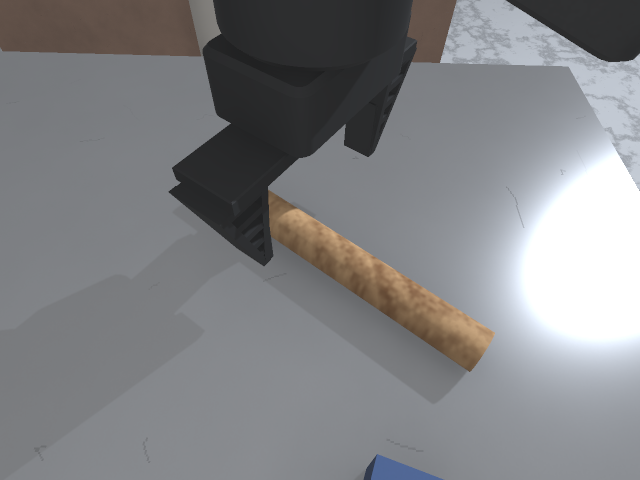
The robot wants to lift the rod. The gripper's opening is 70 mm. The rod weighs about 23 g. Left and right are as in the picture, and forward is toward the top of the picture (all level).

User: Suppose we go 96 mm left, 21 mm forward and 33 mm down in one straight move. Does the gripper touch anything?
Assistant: Yes.
